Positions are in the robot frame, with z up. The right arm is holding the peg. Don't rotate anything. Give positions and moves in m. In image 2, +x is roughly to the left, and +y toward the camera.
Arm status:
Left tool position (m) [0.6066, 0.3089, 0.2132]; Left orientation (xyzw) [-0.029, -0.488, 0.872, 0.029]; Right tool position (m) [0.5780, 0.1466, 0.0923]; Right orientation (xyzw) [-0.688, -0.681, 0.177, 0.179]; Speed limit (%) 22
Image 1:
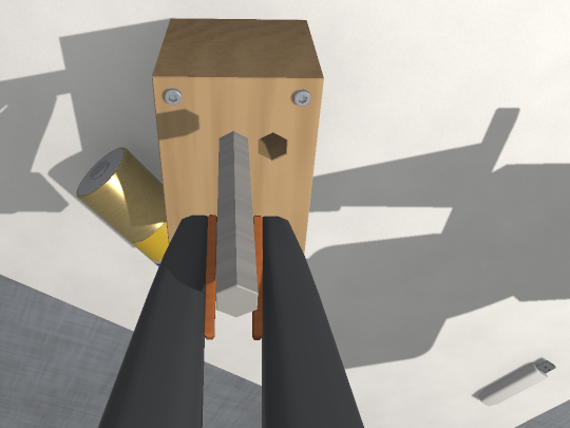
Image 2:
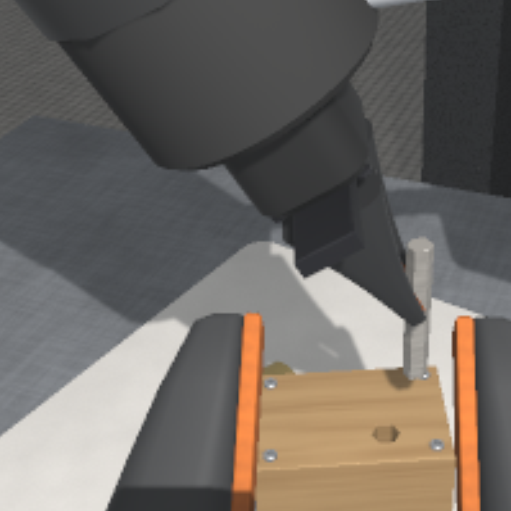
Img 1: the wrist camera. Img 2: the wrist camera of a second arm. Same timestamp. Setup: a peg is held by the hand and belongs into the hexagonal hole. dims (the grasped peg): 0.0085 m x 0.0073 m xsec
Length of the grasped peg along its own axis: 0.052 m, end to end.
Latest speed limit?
22%
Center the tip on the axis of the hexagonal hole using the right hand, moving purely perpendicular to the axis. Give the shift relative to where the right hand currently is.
[0.0109, 0.0112, 0.0000]
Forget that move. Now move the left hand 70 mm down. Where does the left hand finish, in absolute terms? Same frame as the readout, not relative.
[0.6066, 0.3089, 0.1432]
